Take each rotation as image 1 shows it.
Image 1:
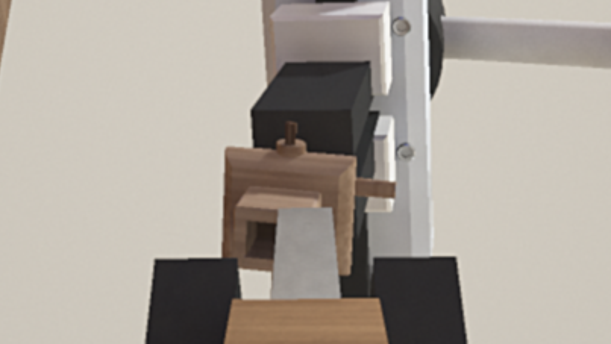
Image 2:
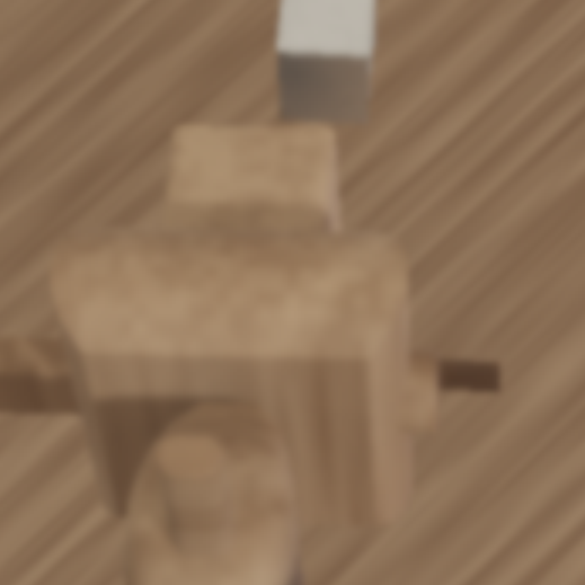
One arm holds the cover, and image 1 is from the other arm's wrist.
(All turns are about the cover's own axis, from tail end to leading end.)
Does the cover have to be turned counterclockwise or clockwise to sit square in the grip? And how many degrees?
5° counterclockwise
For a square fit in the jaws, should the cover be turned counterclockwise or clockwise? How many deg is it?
5° counterclockwise
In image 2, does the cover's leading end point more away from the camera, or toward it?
Away
